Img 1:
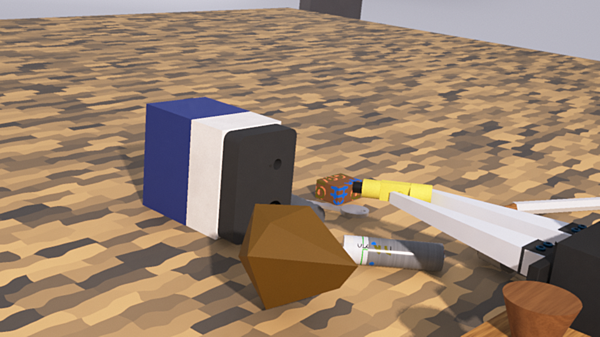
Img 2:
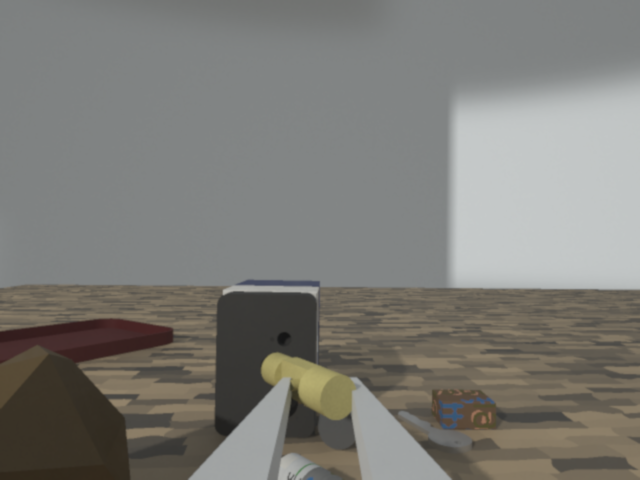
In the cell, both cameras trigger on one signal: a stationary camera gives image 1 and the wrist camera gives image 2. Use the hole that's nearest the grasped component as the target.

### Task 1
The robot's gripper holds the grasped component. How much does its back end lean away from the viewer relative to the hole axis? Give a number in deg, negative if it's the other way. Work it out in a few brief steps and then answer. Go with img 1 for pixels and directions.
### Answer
If it were straight, the grasped component would be seen about 54° from end-on
It's seen about 84° from end-on
Its back end leans 84 - 54 = 30° away from the viewer, so its tip points toward the viewer
Answer: 30
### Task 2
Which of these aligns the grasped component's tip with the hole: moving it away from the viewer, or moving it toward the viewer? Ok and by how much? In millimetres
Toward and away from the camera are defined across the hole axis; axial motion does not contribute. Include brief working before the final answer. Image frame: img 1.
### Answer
Img 1: tip at [352, 186], hole at [277, 164]
Img 2: tip at [268, 365], hole at [284, 339]
Let g be the gap along the axis, d the offset away from img 1's camera, and s the offset downward in img 1
s ≈ -3.1 mm
In img 1 it looks 48.8 mm out along the axis: 0.75 g + 0.66 d = 48.8
In img 2 it looks -1.4 mm across the axis (right is positive): 1.0 d + 0.02 s = -1.4
Solving: g = 66.2 mm, d = -1.3 mm
Answer: Away, 1.3 mm
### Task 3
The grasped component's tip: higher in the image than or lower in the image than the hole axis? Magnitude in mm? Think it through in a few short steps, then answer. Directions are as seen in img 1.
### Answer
Tip at [352, 186], hole at [277, 164]
Gap along the axis ≈ 66.3 mm
Pushed straight in, it lands at [277, 159]
Its miss has a component of 4.5 px toward the top of the picture
Scale that way ≈ 1.48 px/mm
Offset = 4.5 / 1.48 = 3.0 mm
Answer: Higher, 3.0 mm
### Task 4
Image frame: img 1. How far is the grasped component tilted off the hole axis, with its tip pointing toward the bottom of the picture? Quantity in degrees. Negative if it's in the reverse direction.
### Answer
14
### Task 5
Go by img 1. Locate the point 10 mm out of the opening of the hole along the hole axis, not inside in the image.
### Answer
[288, 168]
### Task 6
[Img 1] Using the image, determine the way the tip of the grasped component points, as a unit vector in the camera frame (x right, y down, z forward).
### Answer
[-0.98, -0.11, 0.17]
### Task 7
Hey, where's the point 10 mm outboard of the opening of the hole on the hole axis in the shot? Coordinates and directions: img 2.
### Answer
[282, 343]
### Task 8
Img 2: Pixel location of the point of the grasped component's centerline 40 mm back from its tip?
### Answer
[323, 390]
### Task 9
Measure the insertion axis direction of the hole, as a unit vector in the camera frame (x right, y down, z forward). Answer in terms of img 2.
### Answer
[0.01, 0.02, 1.00]
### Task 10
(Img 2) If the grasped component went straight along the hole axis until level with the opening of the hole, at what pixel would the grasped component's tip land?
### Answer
[284, 333]
